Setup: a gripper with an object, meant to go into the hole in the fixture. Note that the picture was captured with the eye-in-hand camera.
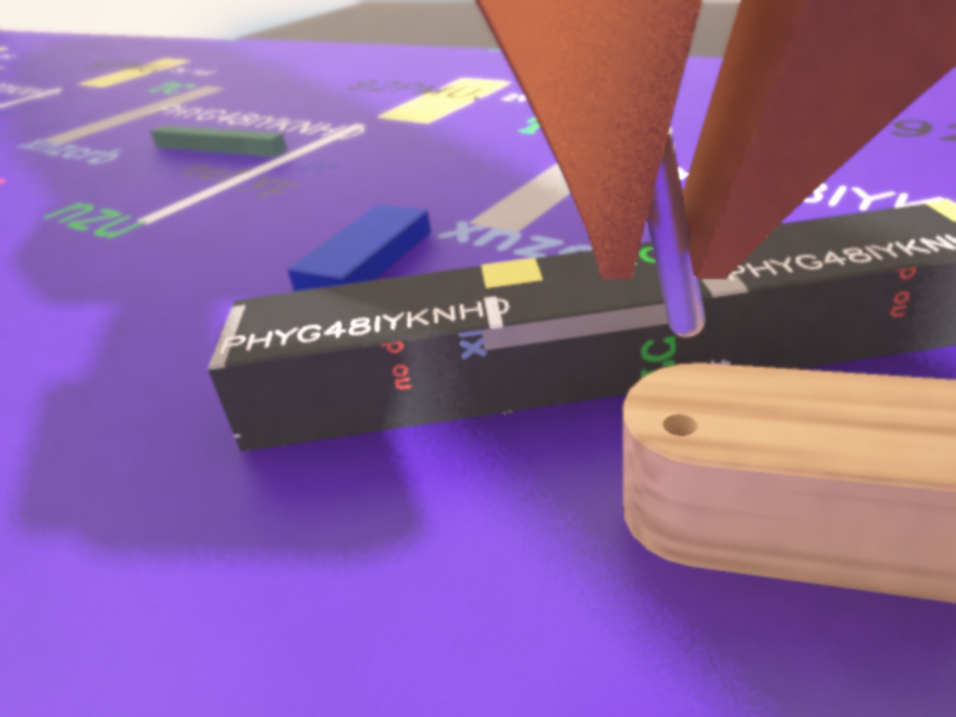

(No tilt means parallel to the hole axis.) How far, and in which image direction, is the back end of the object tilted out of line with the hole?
11.3° to the left
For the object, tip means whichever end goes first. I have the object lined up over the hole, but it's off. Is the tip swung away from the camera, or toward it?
Away from the camera.
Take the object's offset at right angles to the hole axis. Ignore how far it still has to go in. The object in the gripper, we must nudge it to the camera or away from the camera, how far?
Away from the camera, 1 mm.
